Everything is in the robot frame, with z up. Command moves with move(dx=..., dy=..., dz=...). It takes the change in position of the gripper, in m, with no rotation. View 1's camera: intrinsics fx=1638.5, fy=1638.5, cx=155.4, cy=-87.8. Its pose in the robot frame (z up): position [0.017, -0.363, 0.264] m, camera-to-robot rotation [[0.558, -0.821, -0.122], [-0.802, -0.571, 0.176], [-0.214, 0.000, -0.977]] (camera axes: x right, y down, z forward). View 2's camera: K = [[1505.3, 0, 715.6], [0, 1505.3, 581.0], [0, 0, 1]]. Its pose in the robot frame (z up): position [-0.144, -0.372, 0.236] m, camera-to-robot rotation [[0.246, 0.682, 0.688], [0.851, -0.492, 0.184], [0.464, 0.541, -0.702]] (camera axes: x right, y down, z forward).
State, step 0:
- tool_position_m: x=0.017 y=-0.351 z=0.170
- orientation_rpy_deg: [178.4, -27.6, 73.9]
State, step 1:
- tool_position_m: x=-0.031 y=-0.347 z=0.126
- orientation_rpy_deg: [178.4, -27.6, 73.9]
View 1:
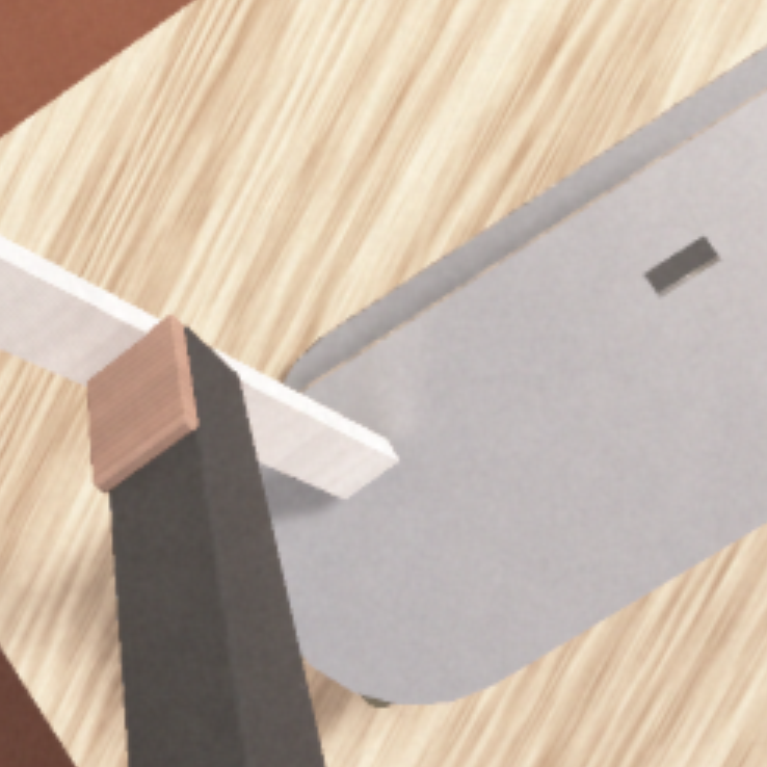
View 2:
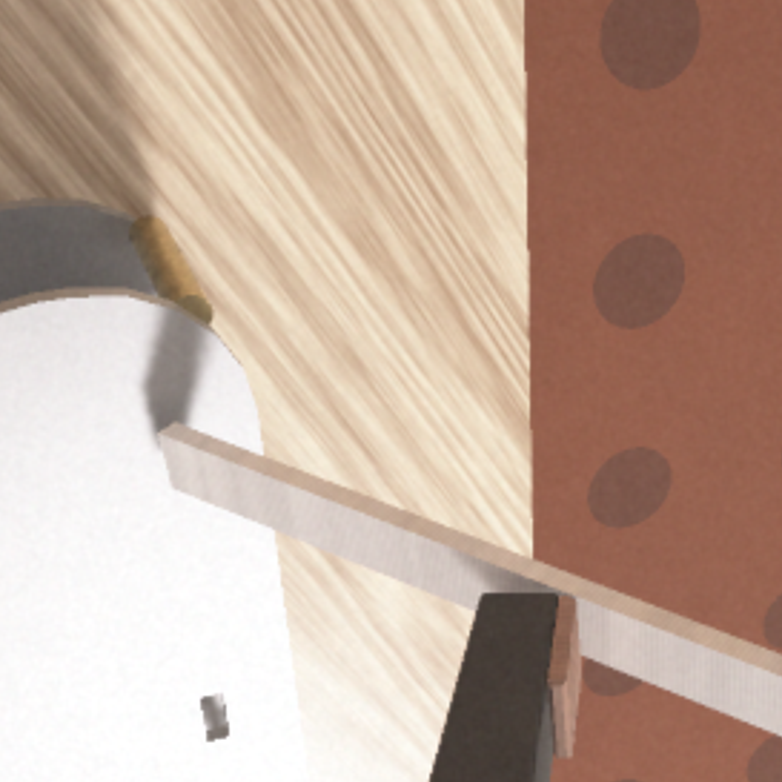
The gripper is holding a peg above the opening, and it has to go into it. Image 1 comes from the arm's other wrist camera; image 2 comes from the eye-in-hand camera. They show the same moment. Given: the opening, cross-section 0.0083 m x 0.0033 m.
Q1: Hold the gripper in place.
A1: move(dx=0.000, dy=0.000, dz=0.000)

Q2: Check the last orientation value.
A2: [178.4, -27.6, 73.9]
